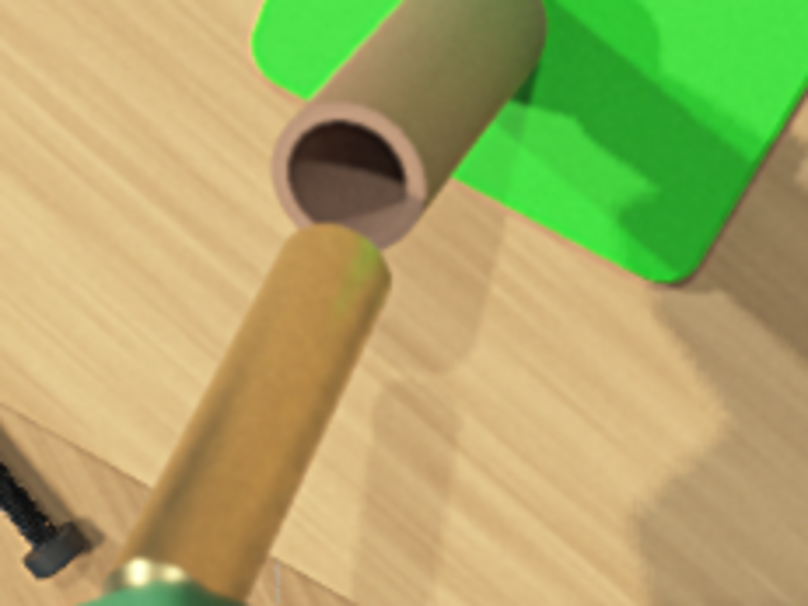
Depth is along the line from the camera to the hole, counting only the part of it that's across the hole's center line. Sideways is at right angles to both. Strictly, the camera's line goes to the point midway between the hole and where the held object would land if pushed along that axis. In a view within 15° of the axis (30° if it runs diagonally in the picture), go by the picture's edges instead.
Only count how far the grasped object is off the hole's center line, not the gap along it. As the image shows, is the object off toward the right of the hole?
Yes
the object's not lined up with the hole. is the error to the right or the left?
to the right
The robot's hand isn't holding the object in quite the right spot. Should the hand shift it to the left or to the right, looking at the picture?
It should shift it to the left.
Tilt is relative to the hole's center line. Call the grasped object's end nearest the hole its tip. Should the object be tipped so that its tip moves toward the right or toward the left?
Its tip should move toward the right.
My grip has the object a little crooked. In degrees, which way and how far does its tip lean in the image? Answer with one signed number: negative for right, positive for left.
8°
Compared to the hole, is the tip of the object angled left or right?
Left.
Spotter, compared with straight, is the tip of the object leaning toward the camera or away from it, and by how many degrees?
Toward the camera, 5°
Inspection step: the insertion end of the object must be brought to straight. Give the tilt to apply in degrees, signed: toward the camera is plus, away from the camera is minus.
-5°
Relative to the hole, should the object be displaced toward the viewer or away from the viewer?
Toward the viewer
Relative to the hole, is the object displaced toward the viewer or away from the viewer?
Away from the viewer
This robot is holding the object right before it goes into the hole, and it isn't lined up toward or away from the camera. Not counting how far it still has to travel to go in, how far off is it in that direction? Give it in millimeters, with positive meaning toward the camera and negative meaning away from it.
-2.3 mm
